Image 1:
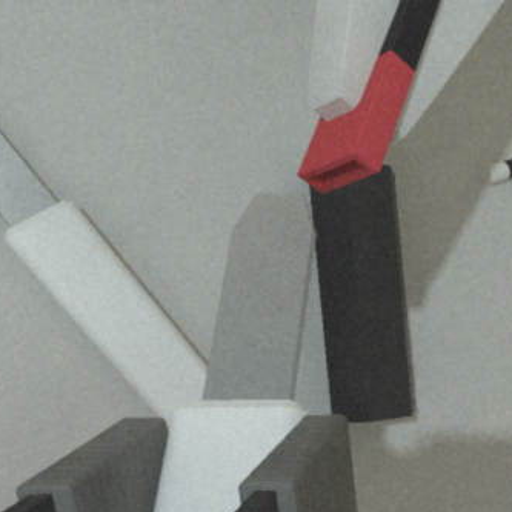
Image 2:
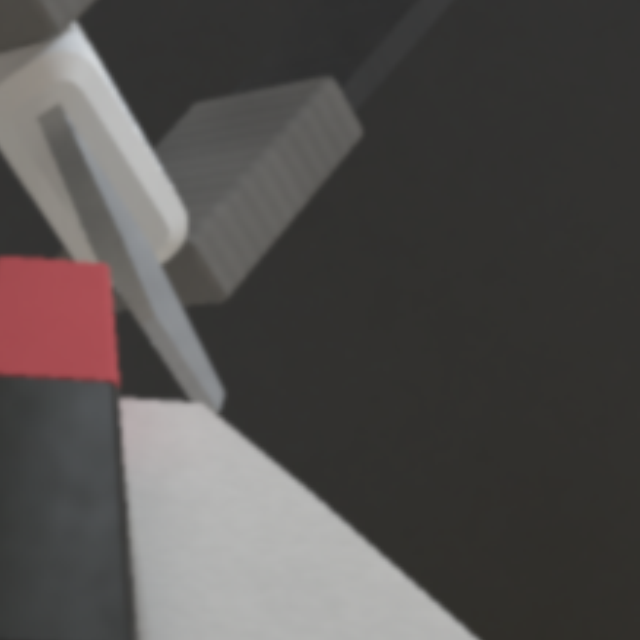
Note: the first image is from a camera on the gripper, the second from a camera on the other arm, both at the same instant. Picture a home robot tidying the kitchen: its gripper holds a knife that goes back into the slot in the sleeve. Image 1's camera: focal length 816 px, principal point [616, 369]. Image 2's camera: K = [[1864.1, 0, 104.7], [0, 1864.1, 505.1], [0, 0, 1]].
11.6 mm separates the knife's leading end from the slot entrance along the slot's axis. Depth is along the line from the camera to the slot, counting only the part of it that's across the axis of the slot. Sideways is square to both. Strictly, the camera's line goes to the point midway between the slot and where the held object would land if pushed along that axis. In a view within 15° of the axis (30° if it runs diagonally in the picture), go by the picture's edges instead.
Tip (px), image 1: [280, 194]
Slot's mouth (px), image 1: [337, 174]
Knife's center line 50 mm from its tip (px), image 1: [240, 449]
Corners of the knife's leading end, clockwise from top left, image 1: [256, 193], [302, 192], [304, 196], [258, 196]
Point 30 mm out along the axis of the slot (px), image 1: [288, 302]
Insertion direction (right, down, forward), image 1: [0.17, -0.90, 0.40]
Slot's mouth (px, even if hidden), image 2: [43, 412]
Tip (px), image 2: [180, 368]
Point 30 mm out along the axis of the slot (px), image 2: [49, 301]
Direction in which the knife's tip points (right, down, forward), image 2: [0.15, 0.46, -0.88]
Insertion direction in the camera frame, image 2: [0.01, 0.33, -0.94]
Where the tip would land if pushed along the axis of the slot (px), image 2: [190, 417]
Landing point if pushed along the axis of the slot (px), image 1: [300, 146]

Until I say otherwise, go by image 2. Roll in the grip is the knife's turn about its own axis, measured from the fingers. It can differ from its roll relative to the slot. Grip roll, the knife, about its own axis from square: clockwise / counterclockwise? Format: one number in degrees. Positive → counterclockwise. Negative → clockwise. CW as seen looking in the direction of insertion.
0

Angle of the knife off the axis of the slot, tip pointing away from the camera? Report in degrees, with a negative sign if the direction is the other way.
9

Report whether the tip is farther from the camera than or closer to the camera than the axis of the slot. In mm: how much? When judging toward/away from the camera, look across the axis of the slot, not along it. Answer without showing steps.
Farther, 1.0 mm

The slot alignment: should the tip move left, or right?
Left

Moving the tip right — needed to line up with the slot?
No

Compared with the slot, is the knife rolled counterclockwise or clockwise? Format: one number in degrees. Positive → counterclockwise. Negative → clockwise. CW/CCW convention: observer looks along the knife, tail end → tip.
-36
